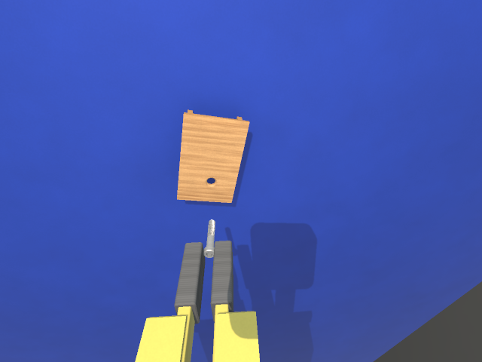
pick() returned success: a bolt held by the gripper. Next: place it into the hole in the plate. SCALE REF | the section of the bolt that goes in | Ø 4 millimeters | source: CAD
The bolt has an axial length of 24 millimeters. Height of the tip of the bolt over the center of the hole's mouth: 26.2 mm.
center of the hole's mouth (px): x=211, y=182
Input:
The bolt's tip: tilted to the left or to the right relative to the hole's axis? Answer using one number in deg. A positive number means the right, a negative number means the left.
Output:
5.5
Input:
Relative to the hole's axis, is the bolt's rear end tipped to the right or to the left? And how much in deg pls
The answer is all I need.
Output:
left, 5.5 degrees
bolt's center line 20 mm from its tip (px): x=209, y=247
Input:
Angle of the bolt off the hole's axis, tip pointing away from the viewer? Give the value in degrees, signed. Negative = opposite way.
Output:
2.4
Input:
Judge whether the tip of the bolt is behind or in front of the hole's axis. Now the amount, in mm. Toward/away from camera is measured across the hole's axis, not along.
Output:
behind, 9.9 mm
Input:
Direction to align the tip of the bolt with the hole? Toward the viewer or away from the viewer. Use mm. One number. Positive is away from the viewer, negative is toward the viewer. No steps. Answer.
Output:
-9.9
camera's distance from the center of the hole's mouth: 17.9 cm
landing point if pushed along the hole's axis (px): x=210, y=194
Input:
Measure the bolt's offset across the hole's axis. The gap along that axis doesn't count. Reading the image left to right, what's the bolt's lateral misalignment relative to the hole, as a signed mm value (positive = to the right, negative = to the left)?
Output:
-1.2 mm
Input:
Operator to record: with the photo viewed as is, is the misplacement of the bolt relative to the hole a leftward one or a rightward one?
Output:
Leftward
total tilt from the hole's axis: 6.0 degrees
